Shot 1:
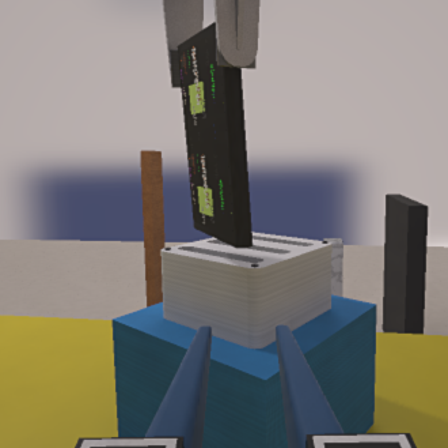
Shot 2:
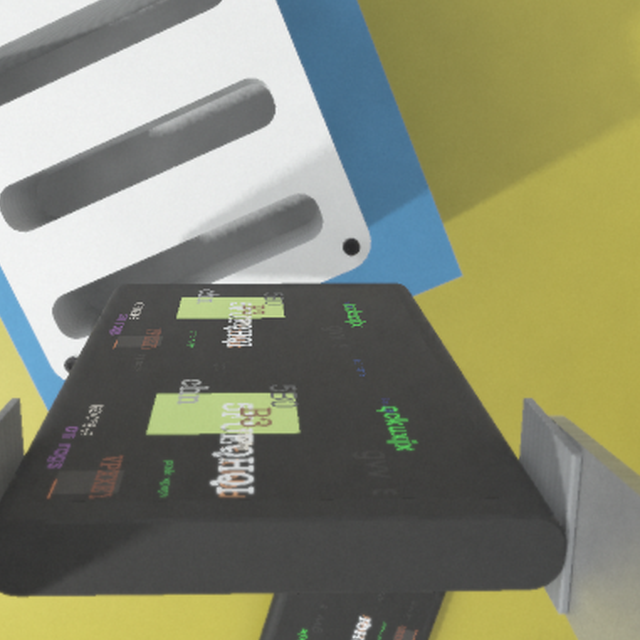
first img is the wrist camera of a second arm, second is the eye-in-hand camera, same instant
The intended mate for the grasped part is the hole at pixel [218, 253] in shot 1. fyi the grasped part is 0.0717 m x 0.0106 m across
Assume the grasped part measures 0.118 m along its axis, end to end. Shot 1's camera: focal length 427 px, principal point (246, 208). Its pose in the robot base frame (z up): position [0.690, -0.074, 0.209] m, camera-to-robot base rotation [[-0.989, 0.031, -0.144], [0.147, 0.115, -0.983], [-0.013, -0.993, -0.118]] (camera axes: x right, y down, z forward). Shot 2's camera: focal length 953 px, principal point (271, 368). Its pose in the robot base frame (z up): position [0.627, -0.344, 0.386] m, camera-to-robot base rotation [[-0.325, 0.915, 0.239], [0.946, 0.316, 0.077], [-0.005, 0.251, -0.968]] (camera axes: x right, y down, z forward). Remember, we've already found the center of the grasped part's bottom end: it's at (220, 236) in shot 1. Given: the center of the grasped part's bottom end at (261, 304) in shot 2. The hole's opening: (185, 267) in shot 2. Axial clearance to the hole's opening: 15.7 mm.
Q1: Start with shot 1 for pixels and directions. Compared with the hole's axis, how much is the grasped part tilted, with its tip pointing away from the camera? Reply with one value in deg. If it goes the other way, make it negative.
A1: +3

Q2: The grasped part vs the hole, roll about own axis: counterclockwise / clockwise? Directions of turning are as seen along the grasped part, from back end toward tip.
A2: clockwise

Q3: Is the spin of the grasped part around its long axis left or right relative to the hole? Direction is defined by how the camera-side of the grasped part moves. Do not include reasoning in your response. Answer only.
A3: left

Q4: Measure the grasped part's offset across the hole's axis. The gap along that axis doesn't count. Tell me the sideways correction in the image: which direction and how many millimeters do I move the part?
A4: Left, 1.8 mm

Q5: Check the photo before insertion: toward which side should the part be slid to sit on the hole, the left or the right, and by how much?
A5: The left, 1.8 mm

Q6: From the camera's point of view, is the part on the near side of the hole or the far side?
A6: The near side.

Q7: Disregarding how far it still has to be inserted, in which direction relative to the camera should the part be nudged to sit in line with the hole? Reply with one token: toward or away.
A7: away

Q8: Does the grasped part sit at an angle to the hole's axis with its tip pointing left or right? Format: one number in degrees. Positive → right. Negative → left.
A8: +3

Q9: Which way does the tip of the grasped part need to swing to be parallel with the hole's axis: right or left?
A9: left
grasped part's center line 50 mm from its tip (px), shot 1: (213, 154)
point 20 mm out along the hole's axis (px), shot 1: (217, 224)
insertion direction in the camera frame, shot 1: [0.01, 0.99, 0.12]
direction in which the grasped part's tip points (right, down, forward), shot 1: [0.07, 0.98, 0.18]
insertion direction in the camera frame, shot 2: [0.00, -0.25, 0.97]
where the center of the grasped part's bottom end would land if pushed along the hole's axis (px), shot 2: (262, 293)
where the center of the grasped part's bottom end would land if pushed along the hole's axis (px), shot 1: (220, 260)
